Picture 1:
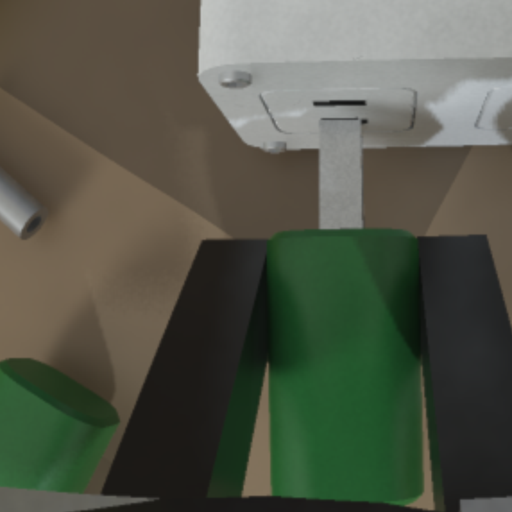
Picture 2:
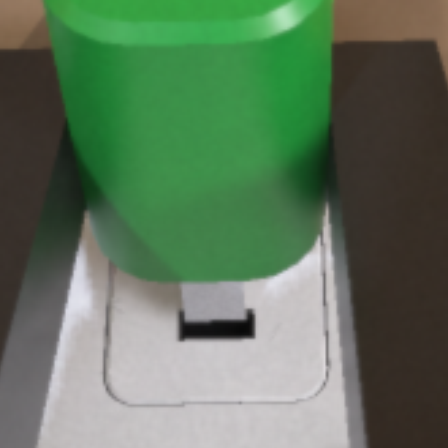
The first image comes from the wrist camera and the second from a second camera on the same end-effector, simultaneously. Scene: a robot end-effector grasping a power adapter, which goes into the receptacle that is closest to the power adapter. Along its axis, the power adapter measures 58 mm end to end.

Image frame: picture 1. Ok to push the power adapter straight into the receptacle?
Yes. It's lined up and straight, so push it straight in.
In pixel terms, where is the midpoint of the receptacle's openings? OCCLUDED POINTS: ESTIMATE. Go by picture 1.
(341,113)
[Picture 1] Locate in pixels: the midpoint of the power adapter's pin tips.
(341,127)
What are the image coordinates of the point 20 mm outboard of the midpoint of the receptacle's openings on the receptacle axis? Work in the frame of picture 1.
(343,237)
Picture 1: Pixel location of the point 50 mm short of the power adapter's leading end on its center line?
(347,443)
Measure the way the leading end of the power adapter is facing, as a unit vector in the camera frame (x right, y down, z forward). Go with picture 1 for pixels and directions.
[-0.02, -0.97, 0.24]
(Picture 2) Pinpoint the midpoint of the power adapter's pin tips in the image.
(215,258)
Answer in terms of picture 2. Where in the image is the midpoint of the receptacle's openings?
(216,268)
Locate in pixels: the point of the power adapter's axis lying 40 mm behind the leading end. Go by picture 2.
(197,46)
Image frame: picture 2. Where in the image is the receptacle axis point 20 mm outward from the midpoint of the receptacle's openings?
(208,176)
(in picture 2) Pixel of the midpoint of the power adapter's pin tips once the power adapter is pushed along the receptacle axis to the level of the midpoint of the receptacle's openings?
(216,268)
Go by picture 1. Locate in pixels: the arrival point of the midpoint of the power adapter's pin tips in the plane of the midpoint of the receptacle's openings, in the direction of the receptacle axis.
(341,113)
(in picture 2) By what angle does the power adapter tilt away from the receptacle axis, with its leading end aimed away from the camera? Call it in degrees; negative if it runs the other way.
0
